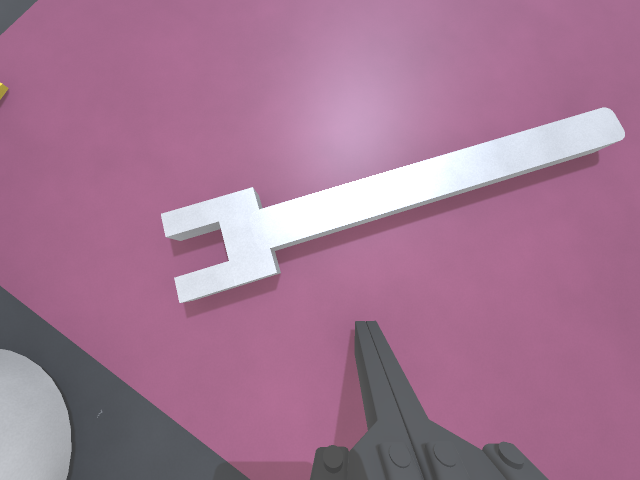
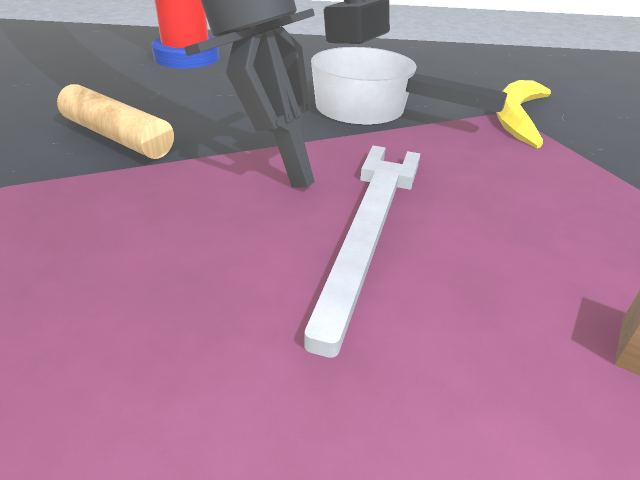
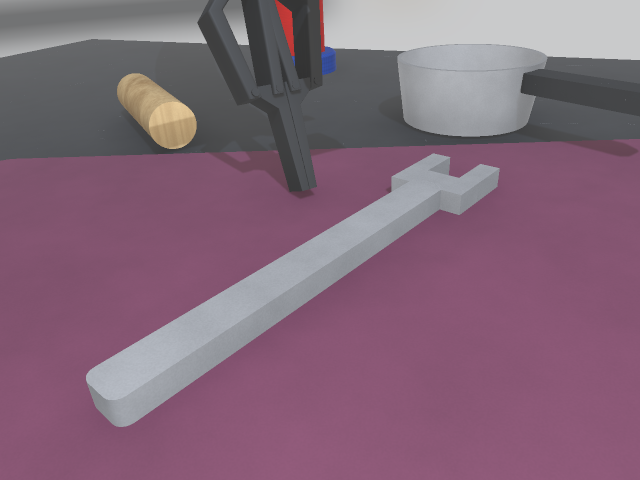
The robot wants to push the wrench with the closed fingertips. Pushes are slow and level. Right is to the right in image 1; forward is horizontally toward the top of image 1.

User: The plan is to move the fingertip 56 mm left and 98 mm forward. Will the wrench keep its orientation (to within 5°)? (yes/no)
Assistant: no
